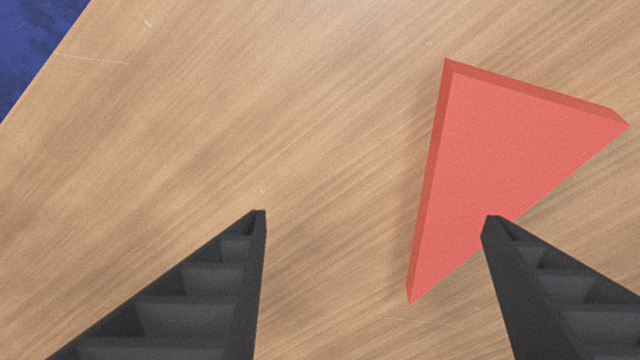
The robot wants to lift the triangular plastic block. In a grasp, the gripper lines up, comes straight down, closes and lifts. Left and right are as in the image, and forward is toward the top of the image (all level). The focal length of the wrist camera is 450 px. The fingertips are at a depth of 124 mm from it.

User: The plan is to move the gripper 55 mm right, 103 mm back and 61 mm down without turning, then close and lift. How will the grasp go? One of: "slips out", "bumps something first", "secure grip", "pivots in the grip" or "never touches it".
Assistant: secure grip

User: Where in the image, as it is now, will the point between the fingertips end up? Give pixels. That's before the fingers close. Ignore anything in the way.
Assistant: [454, 290]

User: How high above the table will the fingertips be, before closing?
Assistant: 6 mm

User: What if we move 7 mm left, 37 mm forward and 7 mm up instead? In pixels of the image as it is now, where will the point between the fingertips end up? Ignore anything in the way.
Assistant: [358, 116]

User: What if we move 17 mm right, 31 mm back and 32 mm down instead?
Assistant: [406, 228]

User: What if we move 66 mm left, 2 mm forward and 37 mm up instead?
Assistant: [75, 339]

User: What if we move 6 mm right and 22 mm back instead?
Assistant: [390, 277]

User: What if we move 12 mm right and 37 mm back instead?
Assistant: [402, 307]

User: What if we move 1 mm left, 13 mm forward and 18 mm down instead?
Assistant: [370, 149]
